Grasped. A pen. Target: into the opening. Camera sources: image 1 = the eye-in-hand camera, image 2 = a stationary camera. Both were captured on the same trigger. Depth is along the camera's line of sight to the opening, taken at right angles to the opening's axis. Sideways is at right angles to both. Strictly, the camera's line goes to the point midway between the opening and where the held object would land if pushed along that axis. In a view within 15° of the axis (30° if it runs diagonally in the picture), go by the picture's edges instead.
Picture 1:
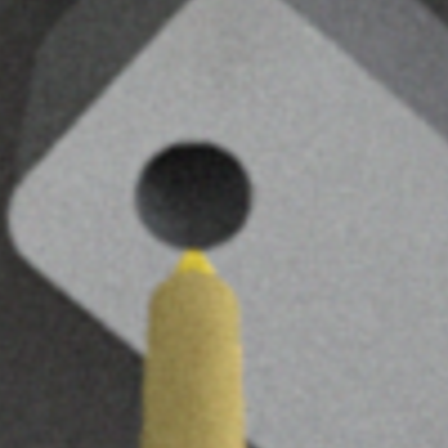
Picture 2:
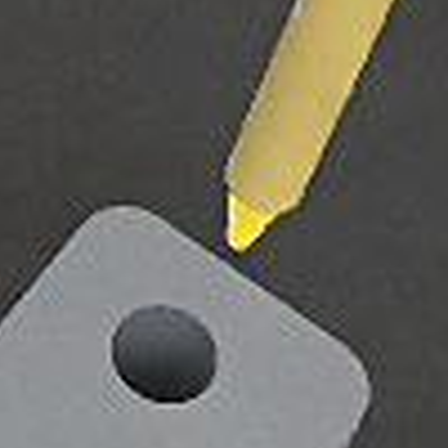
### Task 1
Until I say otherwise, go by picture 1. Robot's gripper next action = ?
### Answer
Tilt the pen's back end 2.1° away from the viewer, pivoting on its leading end. Shift the pen 3.0 mm away from the viewer. Then slide it straight in.
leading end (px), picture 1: (193, 247)
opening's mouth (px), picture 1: (193, 196)
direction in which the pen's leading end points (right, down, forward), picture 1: [0.00, -0.23, 0.97]
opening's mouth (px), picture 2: (164, 354)
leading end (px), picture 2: (229, 257)
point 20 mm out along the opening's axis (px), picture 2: (198, 258)
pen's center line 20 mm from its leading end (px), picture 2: (276, 152)
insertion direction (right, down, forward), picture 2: [-0.08, 0.63, 0.78]
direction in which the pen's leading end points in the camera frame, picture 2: [-0.11, 0.62, 0.77]
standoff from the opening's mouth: 20.0 mm
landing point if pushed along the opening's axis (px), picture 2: (194, 353)
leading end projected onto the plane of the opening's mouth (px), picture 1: (194, 165)
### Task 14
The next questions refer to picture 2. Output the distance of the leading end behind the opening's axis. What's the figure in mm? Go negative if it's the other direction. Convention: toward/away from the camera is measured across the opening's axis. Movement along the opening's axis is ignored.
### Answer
1.2
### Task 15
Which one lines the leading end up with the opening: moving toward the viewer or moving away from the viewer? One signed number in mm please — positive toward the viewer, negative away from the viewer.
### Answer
1.2
